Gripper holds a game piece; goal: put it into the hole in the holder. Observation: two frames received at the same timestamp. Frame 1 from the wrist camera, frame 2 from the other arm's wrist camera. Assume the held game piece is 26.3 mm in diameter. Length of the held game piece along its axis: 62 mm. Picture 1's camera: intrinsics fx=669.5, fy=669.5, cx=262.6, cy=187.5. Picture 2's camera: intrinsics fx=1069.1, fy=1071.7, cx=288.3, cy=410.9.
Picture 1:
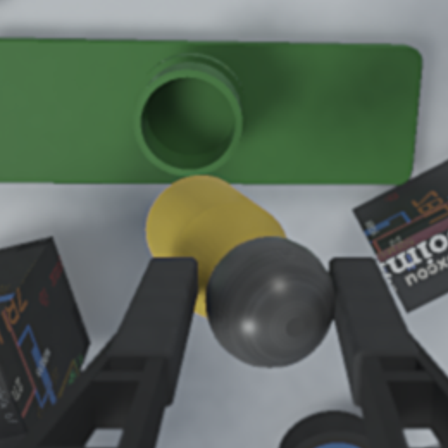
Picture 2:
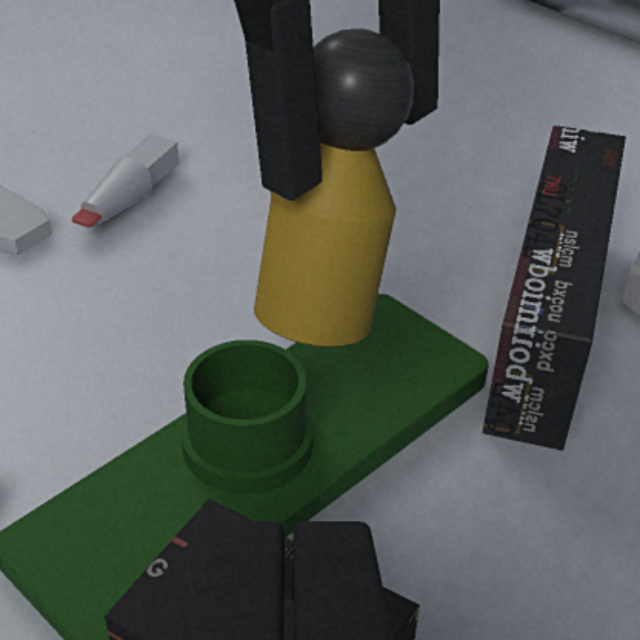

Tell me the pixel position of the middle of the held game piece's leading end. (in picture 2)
[311, 319]
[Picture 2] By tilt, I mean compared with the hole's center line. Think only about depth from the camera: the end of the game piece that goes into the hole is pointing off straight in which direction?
Toward the camera
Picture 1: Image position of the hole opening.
[188, 124]
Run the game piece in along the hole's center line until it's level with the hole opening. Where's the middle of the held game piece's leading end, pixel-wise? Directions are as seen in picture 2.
[310, 413]
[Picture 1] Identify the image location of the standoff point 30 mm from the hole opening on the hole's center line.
[181, 151]
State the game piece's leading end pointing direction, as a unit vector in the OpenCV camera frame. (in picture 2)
[-0.16, 0.85, 0.50]
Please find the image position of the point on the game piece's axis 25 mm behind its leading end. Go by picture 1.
[227, 257]
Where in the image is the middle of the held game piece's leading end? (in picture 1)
[198, 226]
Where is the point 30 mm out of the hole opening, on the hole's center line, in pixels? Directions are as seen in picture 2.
[240, 286]
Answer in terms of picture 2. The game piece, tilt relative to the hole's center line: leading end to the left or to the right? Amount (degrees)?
9° left
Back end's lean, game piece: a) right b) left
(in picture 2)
a
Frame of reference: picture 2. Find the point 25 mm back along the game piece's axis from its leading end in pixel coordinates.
[331, 213]
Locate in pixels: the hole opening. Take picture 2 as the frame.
[244, 380]
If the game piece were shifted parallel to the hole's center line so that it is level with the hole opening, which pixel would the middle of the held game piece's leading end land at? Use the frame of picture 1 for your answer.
[202, 189]
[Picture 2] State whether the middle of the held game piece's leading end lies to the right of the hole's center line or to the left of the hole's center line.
Right
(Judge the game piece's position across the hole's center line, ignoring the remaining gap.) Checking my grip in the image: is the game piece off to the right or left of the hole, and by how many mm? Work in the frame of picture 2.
Right, 15.9 mm
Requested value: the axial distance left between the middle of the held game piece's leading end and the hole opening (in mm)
30.0
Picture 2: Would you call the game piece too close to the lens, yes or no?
Yes
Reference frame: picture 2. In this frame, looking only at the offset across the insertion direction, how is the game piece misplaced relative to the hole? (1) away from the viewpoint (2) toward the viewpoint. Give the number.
2
